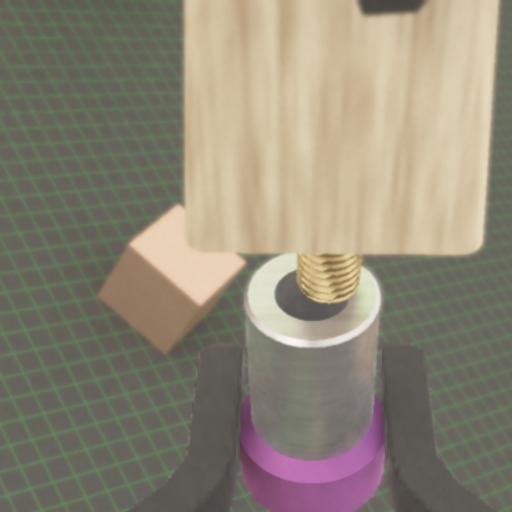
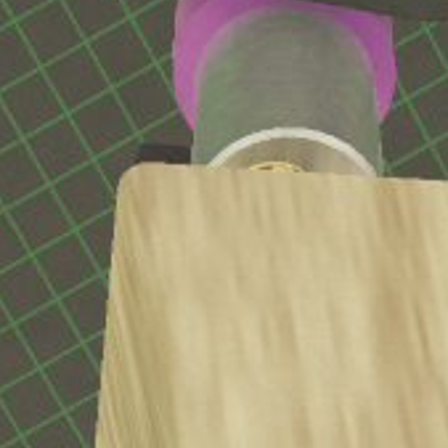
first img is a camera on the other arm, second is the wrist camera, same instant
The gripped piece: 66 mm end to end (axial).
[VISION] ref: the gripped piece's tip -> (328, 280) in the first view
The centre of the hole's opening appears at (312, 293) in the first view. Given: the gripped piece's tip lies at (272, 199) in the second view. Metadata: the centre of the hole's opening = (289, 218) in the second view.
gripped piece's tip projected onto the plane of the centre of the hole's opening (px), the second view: (272, 195)
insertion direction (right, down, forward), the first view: [0.00, 0.65, 0.76]
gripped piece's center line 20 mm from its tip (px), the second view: (305, 379)
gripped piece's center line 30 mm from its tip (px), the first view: (337, 5)
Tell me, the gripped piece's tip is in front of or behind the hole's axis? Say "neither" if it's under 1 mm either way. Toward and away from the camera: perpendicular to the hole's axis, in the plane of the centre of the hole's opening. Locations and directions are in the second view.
in front
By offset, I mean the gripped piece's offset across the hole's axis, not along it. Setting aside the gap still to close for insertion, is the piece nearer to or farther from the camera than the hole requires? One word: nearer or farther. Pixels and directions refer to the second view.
nearer
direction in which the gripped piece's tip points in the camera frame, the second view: [-0.13, -0.65, 0.75]
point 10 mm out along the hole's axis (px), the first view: (312, 210)
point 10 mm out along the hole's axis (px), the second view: (291, 304)
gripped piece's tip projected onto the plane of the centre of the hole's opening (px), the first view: (328, 283)
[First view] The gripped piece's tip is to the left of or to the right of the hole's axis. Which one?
right
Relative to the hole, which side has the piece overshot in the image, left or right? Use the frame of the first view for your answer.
Right
